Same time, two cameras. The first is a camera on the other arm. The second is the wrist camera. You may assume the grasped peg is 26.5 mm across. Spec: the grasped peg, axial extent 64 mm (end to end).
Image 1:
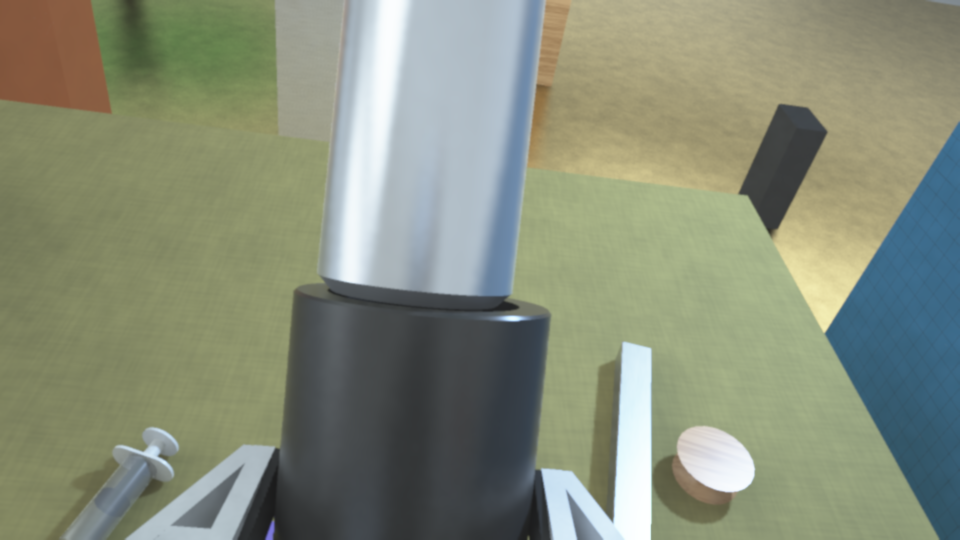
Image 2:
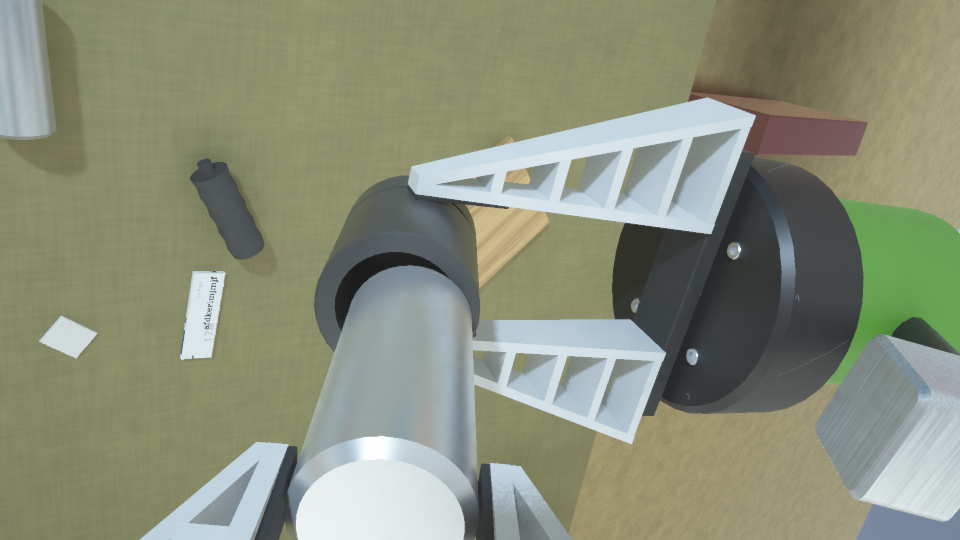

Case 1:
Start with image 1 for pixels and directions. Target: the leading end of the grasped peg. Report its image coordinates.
(414, 296)

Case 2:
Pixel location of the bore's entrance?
(424, 297)

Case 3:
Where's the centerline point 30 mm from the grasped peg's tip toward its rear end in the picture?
(438, 75)

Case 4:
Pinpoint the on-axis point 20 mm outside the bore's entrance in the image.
(438, 155)

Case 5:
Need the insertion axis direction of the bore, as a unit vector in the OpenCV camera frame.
[-0.10, 0.99, 0.05]

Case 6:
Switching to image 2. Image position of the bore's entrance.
(397, 309)

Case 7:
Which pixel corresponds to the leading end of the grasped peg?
(410, 318)

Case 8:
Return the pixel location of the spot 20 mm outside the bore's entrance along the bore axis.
(388, 356)

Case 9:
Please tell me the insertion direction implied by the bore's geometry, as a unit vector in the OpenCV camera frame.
[-0.02, -0.39, 0.92]

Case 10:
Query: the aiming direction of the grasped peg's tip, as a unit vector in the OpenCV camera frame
[-0.03, -0.37, 0.93]

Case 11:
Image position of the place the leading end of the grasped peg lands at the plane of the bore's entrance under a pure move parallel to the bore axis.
(411, 318)

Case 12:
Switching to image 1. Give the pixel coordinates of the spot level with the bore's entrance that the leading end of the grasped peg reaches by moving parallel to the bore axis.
(414, 298)

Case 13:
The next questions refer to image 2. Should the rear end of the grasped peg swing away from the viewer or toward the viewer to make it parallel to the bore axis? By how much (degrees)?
Away, 0.8°

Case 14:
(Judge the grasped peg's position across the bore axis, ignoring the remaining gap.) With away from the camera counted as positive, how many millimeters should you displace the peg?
-1.5 mm

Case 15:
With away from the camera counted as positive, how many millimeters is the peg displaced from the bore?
1.5 mm

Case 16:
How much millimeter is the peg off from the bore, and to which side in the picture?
3.2 mm to the right

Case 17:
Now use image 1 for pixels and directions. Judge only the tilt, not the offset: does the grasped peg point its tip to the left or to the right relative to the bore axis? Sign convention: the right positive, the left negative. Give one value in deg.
-0.8

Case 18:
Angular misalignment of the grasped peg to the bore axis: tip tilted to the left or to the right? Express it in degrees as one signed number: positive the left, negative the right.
0.8
